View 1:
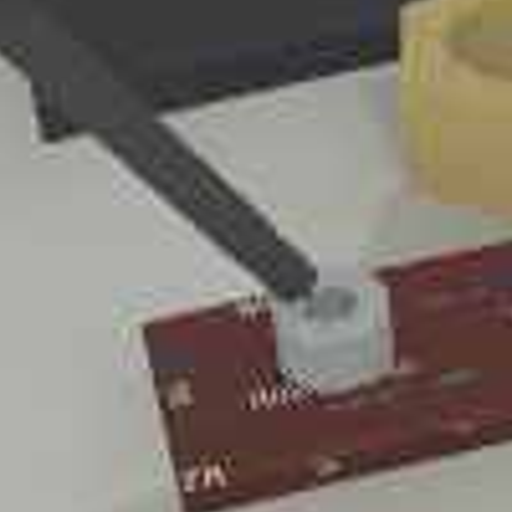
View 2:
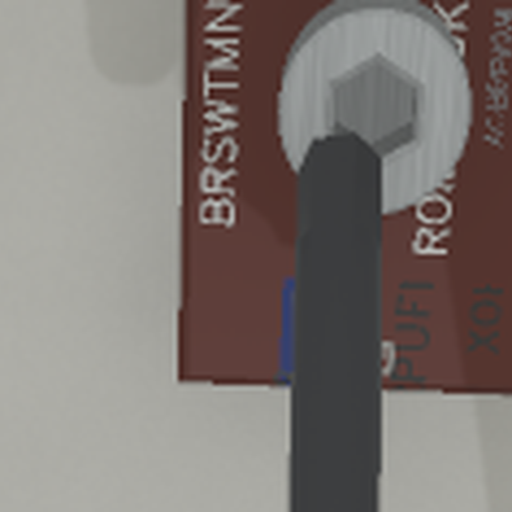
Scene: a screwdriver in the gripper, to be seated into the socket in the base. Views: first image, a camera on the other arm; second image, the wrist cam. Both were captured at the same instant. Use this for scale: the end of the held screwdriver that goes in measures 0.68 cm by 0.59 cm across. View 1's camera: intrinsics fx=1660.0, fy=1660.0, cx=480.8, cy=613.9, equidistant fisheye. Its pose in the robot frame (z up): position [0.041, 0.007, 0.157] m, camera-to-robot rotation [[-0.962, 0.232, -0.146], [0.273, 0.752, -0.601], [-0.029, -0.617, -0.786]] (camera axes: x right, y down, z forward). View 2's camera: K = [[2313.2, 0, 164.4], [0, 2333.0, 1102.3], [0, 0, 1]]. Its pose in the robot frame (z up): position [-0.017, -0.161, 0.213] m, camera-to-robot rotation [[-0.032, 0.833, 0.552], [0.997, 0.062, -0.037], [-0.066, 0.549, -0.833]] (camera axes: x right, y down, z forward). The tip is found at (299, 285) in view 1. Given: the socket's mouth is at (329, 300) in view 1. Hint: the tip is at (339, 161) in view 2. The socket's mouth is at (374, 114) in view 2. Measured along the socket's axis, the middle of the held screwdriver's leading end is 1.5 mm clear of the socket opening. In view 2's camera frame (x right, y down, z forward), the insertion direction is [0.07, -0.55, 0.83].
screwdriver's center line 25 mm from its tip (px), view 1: (180, 176)
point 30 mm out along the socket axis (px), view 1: (306, 110)
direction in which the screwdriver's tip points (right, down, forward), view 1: [0.50, 0.39, 0.77]
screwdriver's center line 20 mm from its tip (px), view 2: (336, 351)
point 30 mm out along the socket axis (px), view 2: (379, 201)
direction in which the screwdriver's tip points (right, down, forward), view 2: [0.04, -0.90, 0.44]
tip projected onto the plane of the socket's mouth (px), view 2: (339, 157)
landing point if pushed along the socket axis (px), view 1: (300, 293)
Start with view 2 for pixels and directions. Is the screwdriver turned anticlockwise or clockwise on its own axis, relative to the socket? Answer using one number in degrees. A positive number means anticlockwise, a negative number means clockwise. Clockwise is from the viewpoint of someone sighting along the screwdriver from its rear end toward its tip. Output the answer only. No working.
-17.8
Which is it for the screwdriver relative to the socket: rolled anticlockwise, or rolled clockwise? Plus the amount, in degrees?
17.8 deg clockwise
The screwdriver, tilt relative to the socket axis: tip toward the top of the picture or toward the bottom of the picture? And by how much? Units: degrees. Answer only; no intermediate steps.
30.4 deg up
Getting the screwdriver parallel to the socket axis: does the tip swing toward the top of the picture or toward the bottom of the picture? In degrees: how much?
30.4 deg down
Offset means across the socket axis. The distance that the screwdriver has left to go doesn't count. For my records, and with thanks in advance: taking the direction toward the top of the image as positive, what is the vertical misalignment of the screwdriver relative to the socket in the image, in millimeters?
-3 mm
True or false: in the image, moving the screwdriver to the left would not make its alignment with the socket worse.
False
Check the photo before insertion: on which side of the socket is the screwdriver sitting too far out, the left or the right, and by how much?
The left, 3 mm
